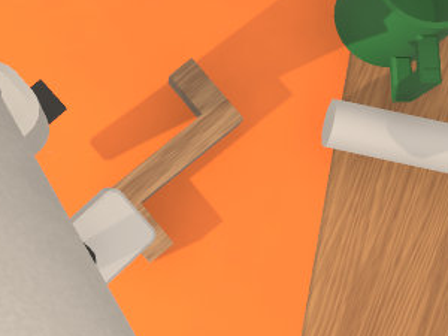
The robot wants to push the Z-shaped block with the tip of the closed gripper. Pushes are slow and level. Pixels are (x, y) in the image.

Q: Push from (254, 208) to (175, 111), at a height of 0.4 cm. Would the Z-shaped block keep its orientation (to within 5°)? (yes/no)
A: no
